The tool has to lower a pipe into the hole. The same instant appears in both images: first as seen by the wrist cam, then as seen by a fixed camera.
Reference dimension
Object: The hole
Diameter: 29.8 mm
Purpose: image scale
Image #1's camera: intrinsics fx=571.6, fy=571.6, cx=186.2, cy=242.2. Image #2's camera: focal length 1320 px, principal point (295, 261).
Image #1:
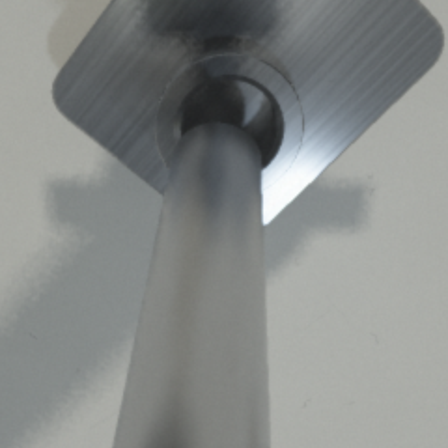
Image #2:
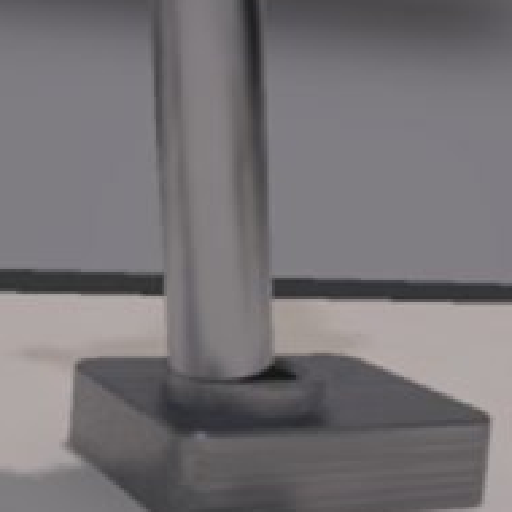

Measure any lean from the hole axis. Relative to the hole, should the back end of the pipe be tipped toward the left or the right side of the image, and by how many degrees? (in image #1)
Toward the right side, 3 degrees

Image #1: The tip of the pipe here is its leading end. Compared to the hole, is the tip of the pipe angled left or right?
Right.

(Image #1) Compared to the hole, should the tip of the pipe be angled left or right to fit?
Left.

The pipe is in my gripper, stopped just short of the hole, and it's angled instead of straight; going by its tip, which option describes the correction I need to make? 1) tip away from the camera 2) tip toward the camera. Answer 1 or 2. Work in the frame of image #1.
1

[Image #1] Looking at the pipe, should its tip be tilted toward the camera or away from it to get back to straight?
away

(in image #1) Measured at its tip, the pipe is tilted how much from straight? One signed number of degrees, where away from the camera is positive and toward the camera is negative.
-11°

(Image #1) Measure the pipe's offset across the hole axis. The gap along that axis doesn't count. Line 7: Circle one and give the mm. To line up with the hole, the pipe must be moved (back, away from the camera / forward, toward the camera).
Forward, toward the camera, 9.1 mm

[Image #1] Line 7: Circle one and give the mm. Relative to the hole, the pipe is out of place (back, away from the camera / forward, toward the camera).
Back, away from the camera, 9.1 mm

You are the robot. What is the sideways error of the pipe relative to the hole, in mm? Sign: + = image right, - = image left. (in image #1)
-4.1 mm
